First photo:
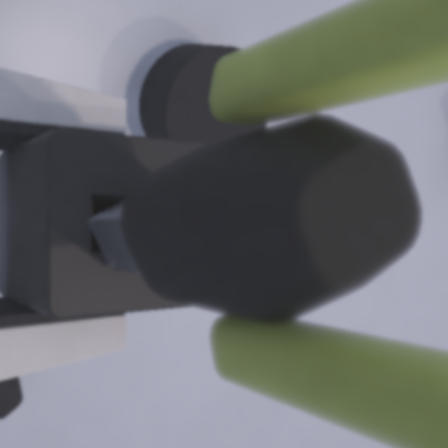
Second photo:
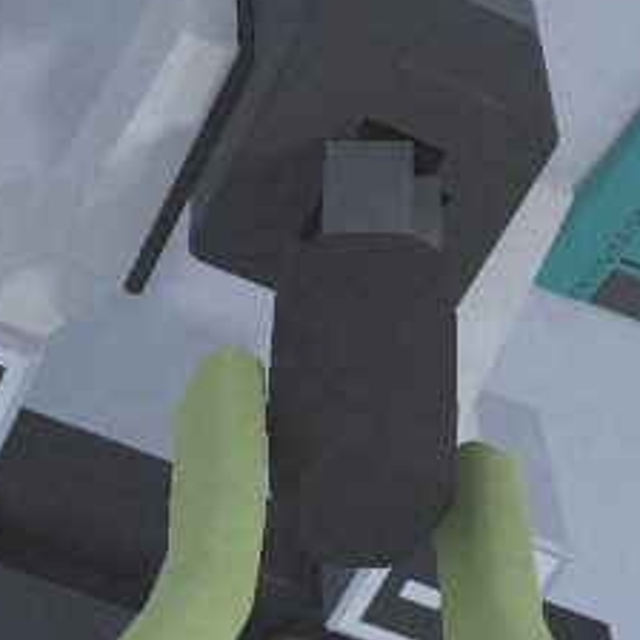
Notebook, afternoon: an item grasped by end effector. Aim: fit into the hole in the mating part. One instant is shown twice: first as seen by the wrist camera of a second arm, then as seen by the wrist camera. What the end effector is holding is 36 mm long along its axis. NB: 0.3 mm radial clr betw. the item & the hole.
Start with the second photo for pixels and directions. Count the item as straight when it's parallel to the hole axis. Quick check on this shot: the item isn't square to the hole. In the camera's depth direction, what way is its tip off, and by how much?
Toward the camera, 3.5°

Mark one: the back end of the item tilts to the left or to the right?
left

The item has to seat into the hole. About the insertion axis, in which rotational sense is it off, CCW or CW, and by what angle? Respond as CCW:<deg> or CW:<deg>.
CCW:26.8

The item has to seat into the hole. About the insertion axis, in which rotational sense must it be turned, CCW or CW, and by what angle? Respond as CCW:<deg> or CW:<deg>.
CW:26.8

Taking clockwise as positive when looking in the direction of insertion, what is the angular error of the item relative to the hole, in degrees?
-26.8°
